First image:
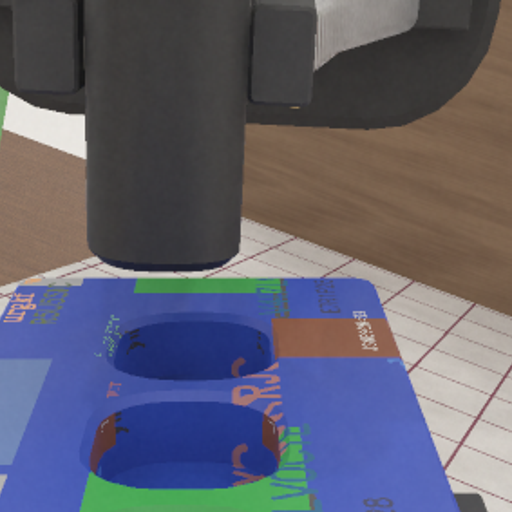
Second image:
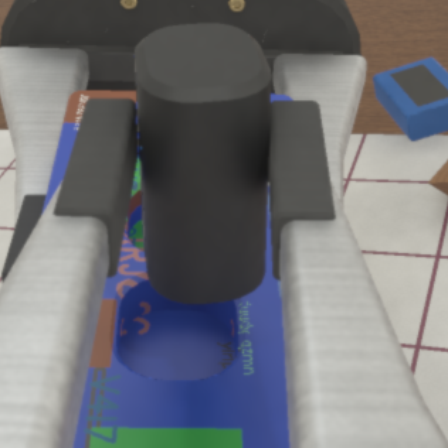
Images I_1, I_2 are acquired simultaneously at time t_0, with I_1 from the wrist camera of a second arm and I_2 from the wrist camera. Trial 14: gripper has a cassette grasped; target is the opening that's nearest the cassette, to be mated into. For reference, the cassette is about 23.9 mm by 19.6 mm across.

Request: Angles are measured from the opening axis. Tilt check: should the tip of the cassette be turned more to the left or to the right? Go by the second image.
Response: left
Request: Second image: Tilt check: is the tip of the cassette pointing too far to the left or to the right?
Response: right
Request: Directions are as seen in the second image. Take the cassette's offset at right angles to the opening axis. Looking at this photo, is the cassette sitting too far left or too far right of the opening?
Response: It's sitting too far right.
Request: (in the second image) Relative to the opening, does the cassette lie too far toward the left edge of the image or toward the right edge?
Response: It lies too far toward the right edge.
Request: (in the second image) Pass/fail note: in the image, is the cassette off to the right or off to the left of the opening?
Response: Off to the right
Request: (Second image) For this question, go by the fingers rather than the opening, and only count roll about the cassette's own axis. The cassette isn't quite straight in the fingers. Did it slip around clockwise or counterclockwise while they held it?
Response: It slipped around counterclockwise, 10 degrees.
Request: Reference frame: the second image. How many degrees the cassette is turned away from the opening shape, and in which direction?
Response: 7° counterclockwise
